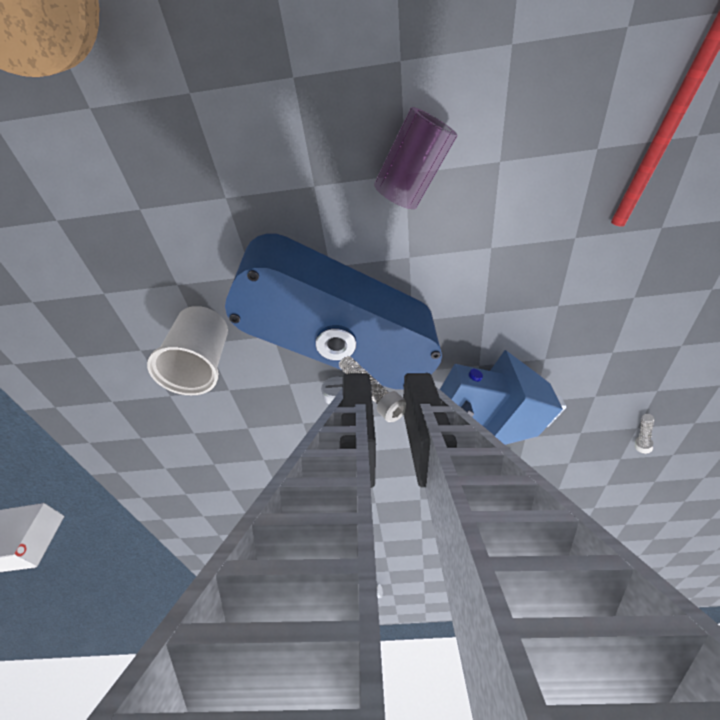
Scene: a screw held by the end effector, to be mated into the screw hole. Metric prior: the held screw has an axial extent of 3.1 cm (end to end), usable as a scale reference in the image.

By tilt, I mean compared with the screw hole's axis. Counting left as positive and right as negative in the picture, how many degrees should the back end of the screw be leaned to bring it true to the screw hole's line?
34°

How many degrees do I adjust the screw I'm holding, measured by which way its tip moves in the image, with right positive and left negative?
34°

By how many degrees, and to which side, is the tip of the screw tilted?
34° to the left

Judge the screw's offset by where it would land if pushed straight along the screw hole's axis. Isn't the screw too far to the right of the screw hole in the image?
Yes

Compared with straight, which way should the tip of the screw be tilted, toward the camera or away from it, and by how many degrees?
Toward the camera, 4°

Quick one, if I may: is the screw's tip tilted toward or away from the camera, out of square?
Away

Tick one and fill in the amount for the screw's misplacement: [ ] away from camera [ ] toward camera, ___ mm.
Toward camera, 2 mm

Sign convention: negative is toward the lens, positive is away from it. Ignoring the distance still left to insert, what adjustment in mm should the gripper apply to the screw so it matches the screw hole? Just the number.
2
